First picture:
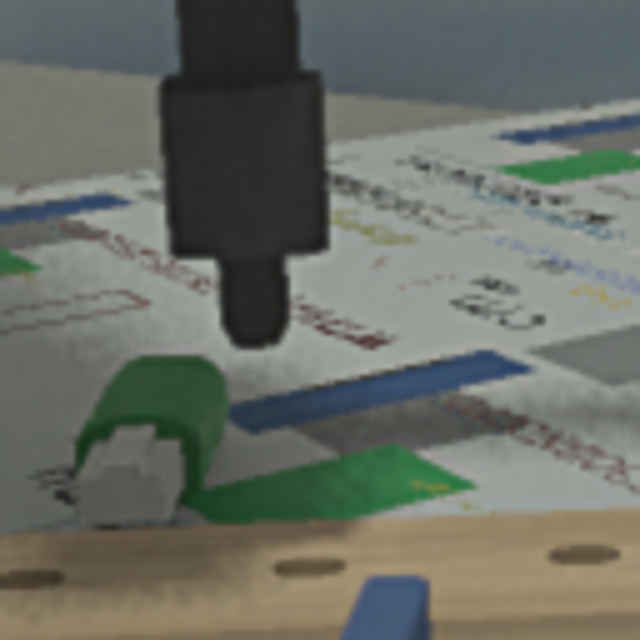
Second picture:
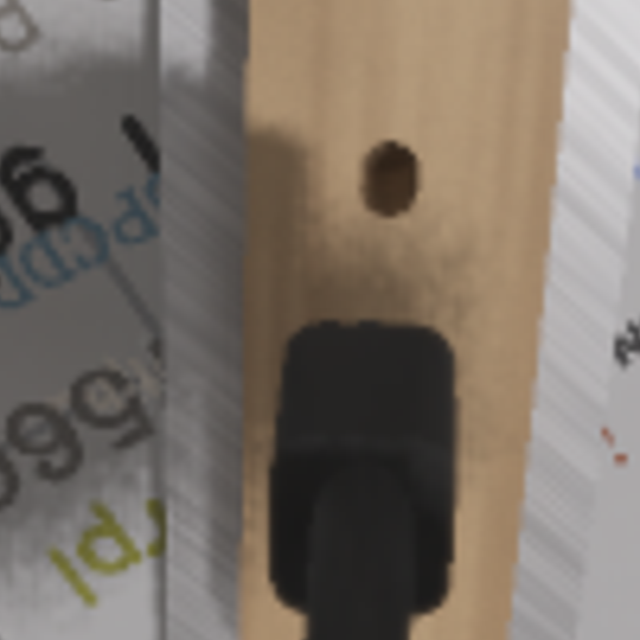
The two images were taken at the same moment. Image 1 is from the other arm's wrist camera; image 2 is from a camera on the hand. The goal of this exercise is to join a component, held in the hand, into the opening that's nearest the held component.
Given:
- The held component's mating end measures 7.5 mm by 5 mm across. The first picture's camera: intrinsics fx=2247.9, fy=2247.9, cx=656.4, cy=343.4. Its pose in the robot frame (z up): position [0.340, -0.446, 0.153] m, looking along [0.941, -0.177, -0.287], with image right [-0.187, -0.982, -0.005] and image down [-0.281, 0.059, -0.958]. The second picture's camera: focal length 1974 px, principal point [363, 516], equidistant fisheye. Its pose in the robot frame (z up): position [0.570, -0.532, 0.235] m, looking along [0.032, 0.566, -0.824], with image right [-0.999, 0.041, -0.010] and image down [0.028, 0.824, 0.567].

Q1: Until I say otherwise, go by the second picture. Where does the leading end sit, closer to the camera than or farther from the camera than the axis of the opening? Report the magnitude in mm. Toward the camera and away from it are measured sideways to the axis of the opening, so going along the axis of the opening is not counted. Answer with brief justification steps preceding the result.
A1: The second picture: leading end at [371, 344], opening at [389, 179]
The first picture: leading end at [256, 344], opening at [309, 567]
Let g be the gap along the axis, d the offset away from the second picture's camera, and s the offset to the right in the second picture
s ≈ -1.6 mm
In the second picture it looks 14.5 mm out along the axis: 0.42 g + 0.91 d + 0.01 s = 14.5
In the first picture it looks 24.0 mm out along the axis: 0.93 g + 0.01 d - 0.38 s = 24.0
Solving: g = 25.1 mm, d = 4.4 mm
=> farther, 4.4 mm

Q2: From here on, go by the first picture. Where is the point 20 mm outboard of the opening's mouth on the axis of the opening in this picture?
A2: [299, 394]

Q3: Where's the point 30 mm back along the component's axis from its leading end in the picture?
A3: [240, 65]

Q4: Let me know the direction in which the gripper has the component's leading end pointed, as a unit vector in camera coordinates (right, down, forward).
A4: [0.01, 0.96, 0.27]

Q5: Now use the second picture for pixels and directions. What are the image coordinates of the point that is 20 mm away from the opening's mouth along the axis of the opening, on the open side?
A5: [389, 273]

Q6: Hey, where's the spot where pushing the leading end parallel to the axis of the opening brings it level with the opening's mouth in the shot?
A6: [372, 218]

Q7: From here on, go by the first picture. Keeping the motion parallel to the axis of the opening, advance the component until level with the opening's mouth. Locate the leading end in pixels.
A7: [269, 564]

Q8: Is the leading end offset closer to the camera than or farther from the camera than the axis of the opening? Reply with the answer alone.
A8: farther

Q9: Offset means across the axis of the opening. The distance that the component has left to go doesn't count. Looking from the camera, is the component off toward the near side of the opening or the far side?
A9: Far side
